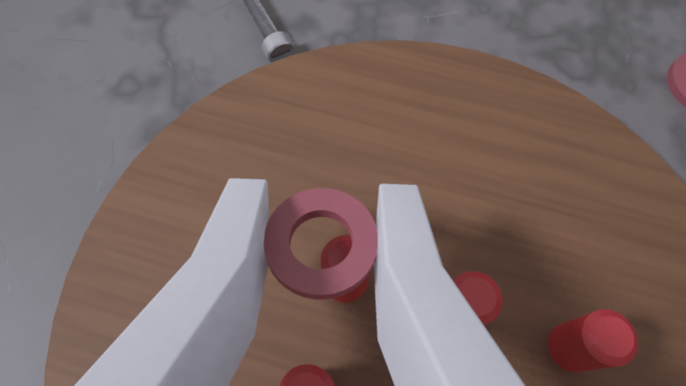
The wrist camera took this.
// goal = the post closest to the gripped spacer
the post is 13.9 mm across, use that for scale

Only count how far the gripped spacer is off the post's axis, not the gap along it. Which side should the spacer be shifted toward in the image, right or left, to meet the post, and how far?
Right, 6.6 mm

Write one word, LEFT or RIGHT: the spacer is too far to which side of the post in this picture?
LEFT

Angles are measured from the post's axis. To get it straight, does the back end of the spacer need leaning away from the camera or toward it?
Toward the camera

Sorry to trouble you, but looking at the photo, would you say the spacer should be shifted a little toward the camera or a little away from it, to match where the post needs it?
toward

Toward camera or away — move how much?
0.8 mm toward the camera.
